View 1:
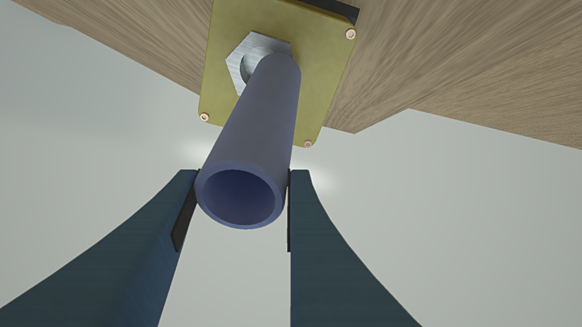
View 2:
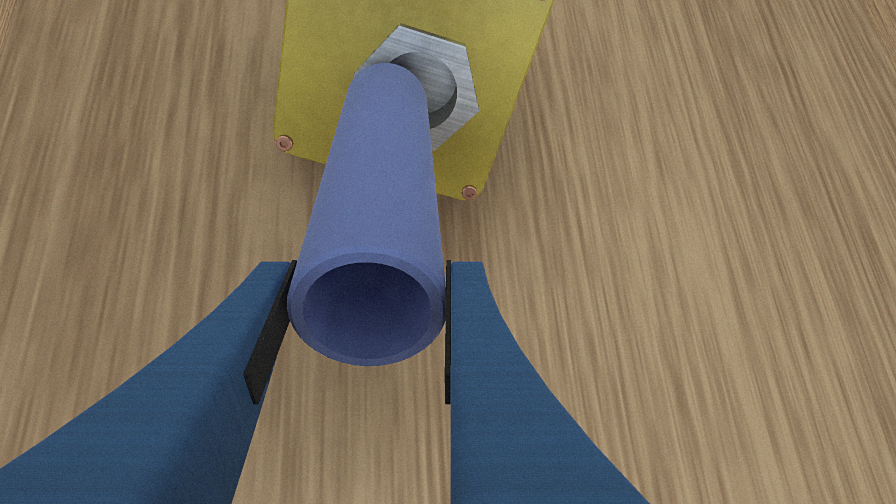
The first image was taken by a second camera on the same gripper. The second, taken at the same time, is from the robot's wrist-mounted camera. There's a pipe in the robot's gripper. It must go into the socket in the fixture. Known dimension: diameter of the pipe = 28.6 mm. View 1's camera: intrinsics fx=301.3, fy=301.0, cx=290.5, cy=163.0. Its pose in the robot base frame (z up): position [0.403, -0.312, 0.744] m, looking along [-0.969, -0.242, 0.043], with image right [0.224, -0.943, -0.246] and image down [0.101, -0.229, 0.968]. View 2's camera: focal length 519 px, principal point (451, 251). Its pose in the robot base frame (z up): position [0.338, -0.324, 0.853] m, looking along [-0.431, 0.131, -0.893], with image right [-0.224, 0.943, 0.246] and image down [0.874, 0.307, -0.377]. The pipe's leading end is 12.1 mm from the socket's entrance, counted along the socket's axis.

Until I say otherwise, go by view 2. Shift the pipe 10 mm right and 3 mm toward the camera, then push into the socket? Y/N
No. Tilt the pipe's rear end 4 degrees left, pivoting on its tip. Then make that move, and push it straight in.
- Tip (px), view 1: (278, 76)
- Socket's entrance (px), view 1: (262, 70)
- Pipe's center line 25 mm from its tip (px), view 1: (273, 92)
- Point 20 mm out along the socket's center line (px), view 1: (260, 81)
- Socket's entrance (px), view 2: (417, 93)
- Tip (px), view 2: (386, 104)
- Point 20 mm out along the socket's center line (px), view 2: (414, 111)
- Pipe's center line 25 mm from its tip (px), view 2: (384, 130)
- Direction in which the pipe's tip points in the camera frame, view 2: [-0.07, -0.57, 0.82]
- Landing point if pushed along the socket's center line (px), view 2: (390, 93)
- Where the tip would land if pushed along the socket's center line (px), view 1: (278, 70)

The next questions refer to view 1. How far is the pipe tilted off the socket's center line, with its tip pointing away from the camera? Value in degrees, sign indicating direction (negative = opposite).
-1
